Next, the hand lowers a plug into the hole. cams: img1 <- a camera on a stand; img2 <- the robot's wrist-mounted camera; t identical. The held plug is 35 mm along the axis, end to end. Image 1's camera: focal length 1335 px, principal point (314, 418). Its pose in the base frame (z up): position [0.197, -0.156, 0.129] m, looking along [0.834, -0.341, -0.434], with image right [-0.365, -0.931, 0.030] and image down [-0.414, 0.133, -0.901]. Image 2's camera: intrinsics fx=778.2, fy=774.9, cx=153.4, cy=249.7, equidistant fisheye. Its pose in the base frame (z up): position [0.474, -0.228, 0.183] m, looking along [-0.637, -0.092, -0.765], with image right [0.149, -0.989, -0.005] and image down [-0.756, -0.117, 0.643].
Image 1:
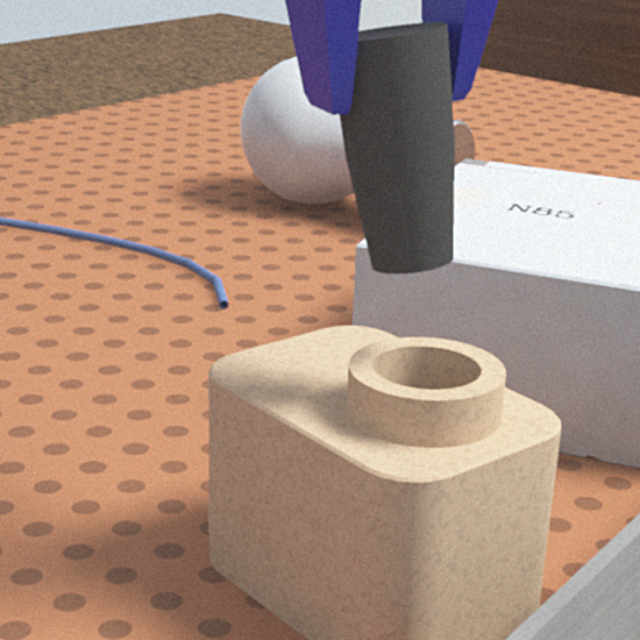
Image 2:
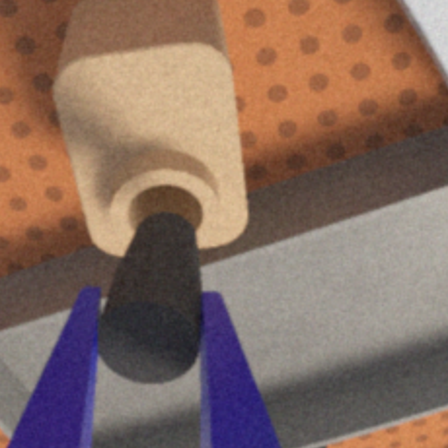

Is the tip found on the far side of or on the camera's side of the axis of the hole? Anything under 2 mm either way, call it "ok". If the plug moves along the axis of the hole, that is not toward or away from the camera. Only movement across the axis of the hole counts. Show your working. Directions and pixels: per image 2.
Image 2: tip at (166, 239), hole at (165, 215)
Image 1: tip at (412, 262), hole at (427, 367)
Let g be the gap along the axis, d the offset away from image 2's camera, and s the offset to the right in image 2
s ≈ 0.1 mm
In image 2 it looks 4.8 mm out along the axis: 0.61 g + 0.79 d = 4.8
In image 1 it looks 16.1 mm out along the axis: 0.92 g - 0.31 d + 0.24 s = 16.1
Solving: g = 15.5 mm, d = -5.9 mm
=> Camera's side
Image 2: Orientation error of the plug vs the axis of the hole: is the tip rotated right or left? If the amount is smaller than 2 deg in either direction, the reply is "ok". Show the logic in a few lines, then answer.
Tip at (166, 239)
30 mm back along its center line: (150, 326)
If it were straight, that would be at (167, 347)
The difference has a component of 16.8 px left
At about 5.78 px/mm, that's 16.8 / 5.78 = 2.9 mm
Its rear end leans asin(2.9 / 30) = 6° that way, so its tip points right
=> Right
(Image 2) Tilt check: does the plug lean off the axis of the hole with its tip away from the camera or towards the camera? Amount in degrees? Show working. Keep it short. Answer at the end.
Tip at (166, 239)
30 mm back along its center line: (150, 326)
If it were straight, that would be at (167, 347)
The difference has a component of 18.4 px towards the camera
At about 3.95 px/mm, that's 18.4 / 3.95 = 4.7 mm
Its rear end leans asin(4.7 / 30) = 9° that way, so its tip points away from the camera
=> Away, 9 deg
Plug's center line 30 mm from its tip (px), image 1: (390, 66)
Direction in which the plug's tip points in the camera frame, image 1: [0.13, 0.93, 0.35]
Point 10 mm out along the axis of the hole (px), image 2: (165, 243)
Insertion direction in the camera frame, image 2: [0.00, -0.64, 0.77]
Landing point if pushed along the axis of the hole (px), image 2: (165, 194)
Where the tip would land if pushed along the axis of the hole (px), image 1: (406, 354)
